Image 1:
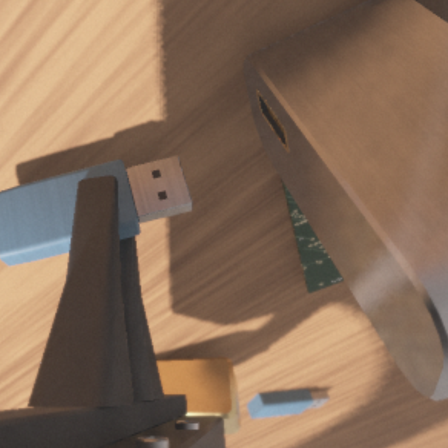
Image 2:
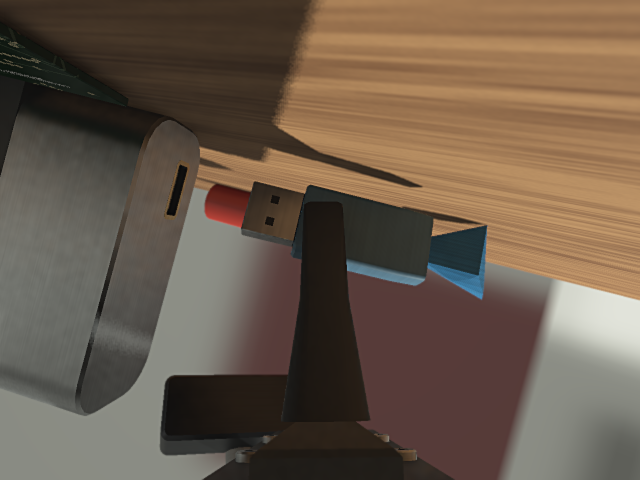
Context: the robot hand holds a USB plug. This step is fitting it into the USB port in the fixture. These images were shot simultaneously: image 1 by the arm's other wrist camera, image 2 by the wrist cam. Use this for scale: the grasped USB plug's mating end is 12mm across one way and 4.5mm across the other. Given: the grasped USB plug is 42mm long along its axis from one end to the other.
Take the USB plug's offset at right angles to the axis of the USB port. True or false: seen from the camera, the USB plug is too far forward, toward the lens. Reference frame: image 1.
False
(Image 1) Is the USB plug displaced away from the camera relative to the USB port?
Yes
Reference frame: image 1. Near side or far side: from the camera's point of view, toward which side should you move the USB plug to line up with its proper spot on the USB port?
Near side
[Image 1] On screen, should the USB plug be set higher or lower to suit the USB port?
higher
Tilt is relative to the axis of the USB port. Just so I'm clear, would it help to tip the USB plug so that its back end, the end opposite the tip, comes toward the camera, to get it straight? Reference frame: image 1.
No
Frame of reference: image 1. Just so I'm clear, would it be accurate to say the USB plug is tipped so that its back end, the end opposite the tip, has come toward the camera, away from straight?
Yes
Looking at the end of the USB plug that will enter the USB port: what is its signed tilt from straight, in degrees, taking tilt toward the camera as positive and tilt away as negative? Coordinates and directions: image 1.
-7°
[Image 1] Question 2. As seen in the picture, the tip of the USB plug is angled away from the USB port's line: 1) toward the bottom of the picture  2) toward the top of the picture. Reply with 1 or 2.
1
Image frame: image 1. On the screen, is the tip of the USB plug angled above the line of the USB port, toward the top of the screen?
No
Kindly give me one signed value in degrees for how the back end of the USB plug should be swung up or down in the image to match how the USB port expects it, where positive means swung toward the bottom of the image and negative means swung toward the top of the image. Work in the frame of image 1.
+8°
